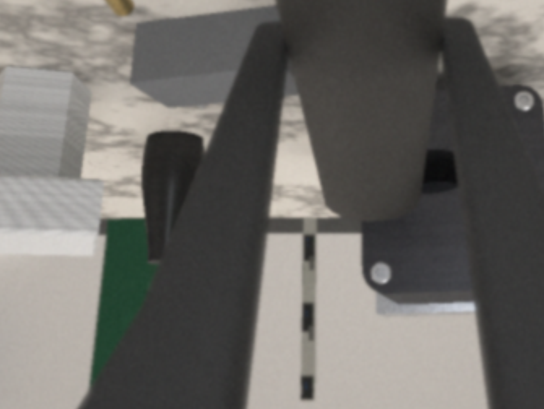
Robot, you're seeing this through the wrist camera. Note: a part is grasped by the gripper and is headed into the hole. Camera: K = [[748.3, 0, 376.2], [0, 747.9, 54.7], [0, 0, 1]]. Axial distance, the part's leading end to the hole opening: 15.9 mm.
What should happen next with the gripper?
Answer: Swing the part's rear end 7° left and 6° toward the bottom of the picture, pivoting on its tip. Shift the part 14 mm right and 11 mm toward the top of the picture. Then guide it straight in.
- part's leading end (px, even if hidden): [372, 200]
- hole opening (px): [427, 171]
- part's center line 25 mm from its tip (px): [370, 168]
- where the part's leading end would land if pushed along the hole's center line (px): [380, 210]
